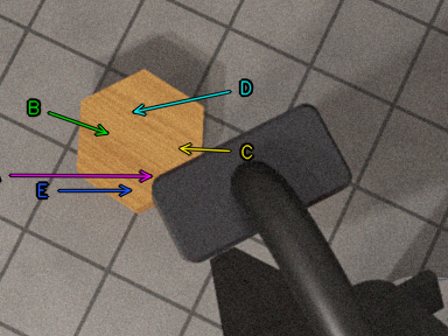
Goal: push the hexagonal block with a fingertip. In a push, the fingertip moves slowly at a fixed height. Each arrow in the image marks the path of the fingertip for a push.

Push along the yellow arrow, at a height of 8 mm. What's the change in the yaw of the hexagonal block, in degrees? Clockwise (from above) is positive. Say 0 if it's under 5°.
0

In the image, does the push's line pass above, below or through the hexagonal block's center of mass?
Through it

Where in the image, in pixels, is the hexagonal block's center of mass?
(141, 144)

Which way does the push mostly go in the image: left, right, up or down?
left

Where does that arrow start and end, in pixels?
From (229, 151) to (180, 148)
